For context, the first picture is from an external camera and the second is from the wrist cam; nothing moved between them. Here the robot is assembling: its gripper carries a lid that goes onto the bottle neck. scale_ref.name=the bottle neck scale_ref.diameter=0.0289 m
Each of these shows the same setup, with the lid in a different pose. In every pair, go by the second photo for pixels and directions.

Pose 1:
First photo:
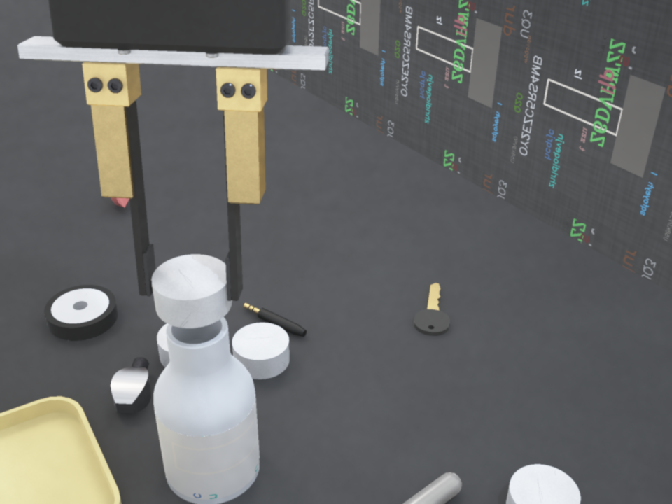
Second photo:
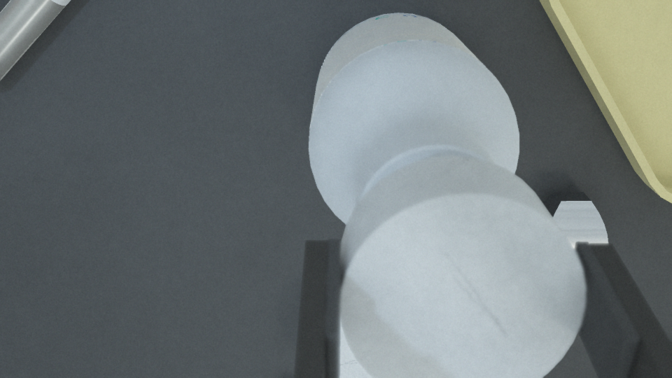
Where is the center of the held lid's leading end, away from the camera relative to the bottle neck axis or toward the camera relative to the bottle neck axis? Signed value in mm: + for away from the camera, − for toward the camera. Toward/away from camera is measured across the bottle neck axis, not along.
0
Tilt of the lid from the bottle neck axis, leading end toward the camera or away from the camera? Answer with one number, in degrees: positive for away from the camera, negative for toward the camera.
0.0
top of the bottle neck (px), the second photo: (435, 221)

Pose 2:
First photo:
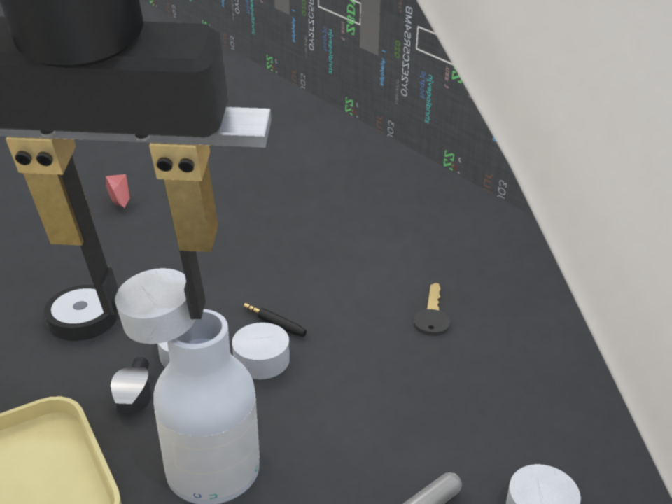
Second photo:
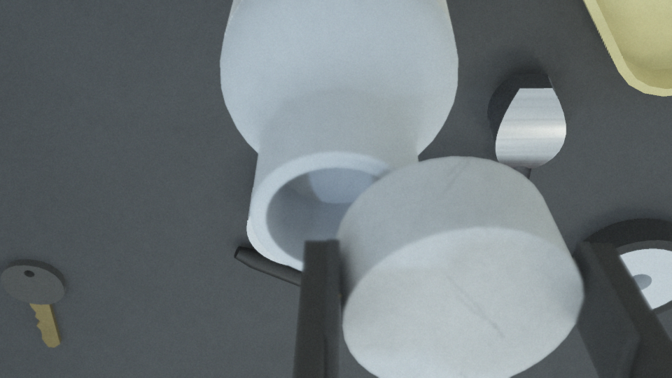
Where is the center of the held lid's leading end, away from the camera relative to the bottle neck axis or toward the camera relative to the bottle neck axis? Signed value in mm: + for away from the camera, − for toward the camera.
+2
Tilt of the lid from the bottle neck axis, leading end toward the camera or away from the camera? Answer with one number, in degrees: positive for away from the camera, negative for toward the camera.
+3.4
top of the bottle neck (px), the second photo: (337, 221)

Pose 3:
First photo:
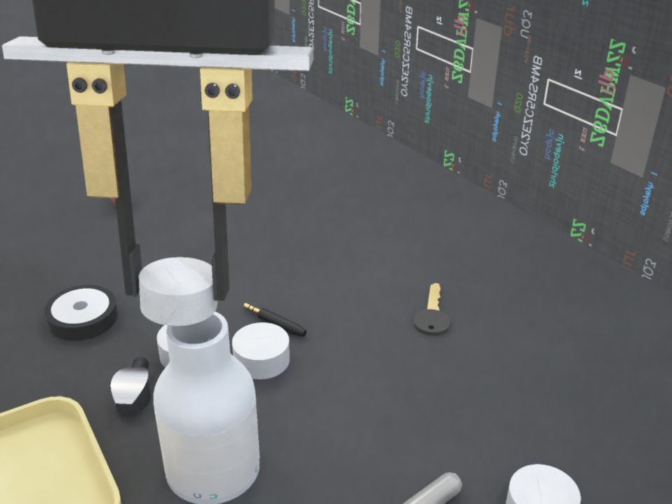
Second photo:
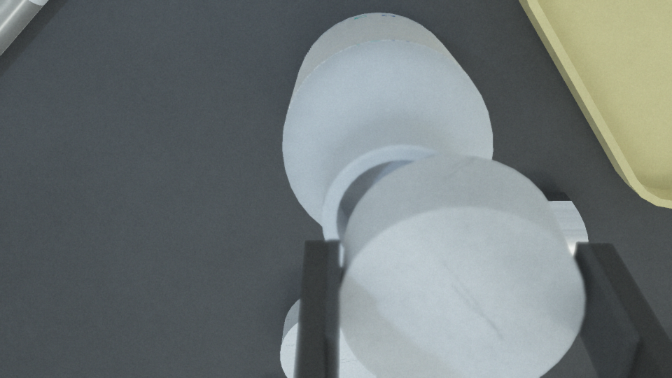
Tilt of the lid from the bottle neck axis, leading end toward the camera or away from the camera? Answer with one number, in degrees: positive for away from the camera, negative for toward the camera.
-6.1
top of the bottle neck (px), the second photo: (401, 221)

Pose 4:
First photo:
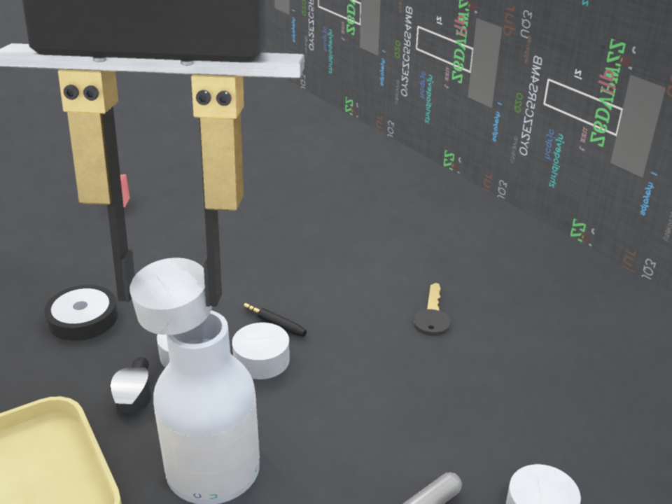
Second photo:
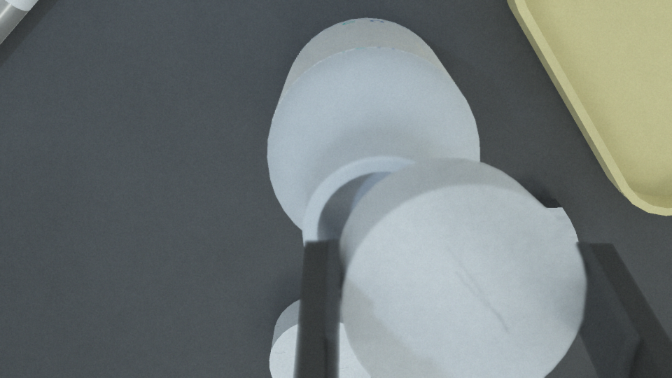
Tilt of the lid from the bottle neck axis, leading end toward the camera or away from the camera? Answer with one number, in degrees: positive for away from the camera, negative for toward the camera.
+4.7
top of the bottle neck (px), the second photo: (383, 233)
